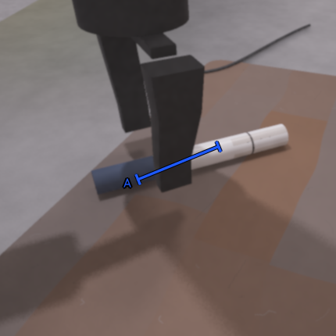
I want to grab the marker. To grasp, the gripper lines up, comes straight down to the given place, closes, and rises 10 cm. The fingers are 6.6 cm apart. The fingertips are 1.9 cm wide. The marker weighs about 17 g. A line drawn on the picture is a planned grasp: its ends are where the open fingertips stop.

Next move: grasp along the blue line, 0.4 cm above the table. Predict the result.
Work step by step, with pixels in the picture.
Open fingertips: [137, 179] and [218, 146]
Way in: a finger hits the marker at [133, 162].
Answer: A finger hits the marker on the way in.
